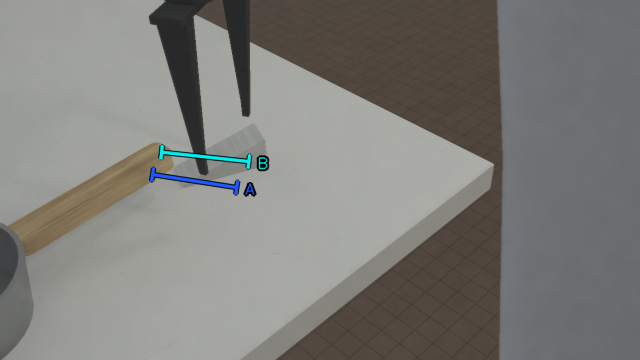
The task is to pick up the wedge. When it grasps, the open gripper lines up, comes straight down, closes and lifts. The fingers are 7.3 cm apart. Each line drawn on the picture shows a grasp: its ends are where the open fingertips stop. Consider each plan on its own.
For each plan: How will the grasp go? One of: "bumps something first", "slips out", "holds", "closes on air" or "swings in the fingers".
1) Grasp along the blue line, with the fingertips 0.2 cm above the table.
slips out
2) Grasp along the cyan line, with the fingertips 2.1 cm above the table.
closes on air
